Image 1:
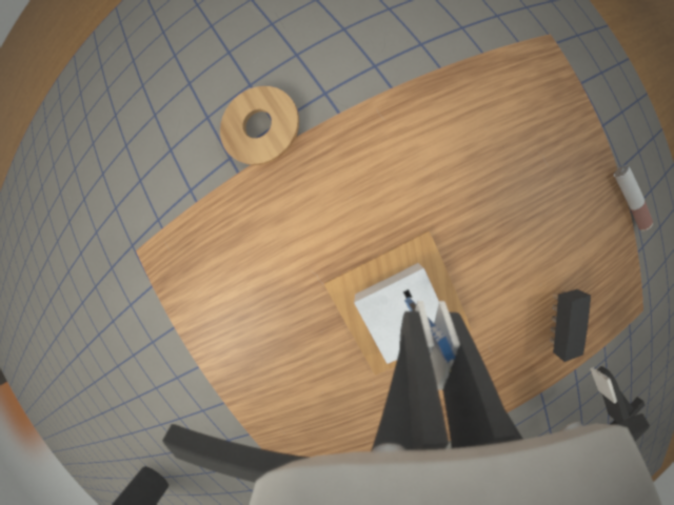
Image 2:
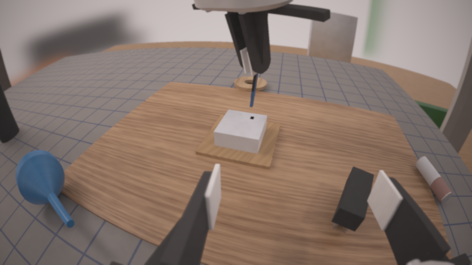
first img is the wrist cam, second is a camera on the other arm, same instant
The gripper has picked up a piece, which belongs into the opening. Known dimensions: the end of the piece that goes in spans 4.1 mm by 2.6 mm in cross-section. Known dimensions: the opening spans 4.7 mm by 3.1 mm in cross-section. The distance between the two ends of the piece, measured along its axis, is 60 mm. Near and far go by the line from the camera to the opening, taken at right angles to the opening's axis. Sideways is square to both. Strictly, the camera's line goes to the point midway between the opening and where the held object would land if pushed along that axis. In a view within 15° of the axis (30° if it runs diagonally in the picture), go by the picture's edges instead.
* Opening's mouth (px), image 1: (407, 294)
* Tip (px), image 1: (408, 302)
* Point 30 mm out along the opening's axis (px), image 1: (417, 316)
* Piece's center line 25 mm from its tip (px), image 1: (419, 316)
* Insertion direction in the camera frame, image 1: [0.10, -0.15, 0.98]
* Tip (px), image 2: (251, 106)
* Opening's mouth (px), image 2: (252, 117)
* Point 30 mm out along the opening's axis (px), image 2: (253, 87)
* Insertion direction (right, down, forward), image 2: [0.00, 0.82, 0.58]
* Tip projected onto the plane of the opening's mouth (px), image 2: (250, 117)
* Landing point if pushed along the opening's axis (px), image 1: (405, 295)
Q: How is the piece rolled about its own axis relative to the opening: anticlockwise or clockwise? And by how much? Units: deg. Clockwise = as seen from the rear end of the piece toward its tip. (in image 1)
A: Can't tell exactly from this view: probably between 26.0° clockwise and 6.0° anticlockwise. A closer look or another angle would help.
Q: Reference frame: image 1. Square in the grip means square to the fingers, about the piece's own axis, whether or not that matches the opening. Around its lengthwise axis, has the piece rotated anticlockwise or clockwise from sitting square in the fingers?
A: Anticlockwise
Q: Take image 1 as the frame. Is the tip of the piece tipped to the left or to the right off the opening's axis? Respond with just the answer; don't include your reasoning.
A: Left
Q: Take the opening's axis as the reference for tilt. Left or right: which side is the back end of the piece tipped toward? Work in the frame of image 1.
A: Right
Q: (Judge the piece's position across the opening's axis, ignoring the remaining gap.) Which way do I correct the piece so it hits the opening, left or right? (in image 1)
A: right
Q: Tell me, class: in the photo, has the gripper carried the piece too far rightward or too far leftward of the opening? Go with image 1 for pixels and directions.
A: It has carried it too far leftward.
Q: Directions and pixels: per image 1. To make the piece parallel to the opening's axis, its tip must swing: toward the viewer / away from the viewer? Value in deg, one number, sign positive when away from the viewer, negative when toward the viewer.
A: -4.8
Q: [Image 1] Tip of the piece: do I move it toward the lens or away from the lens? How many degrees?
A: Toward the lens, 4.8°
